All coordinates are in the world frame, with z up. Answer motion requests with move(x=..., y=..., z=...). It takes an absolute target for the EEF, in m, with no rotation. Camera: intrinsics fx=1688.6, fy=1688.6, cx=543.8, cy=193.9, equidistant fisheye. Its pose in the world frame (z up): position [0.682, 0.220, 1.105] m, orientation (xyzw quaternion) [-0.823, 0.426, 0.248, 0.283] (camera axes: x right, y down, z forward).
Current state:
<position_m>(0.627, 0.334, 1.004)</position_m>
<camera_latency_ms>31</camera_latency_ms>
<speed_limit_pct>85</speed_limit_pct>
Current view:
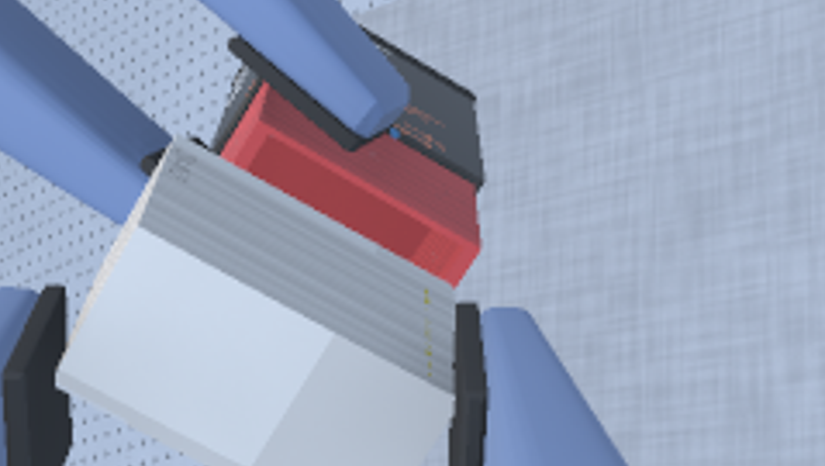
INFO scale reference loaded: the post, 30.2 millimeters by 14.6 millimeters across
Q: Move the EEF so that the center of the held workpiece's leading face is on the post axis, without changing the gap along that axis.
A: move(x=0.629, y=0.330, z=0.999)
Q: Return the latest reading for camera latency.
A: 31 ms
